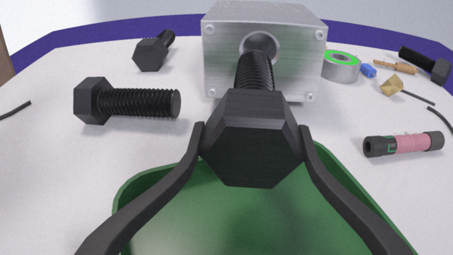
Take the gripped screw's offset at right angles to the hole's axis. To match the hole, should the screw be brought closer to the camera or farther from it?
Closer
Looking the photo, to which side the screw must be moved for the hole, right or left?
Right
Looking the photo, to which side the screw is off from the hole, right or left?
Left
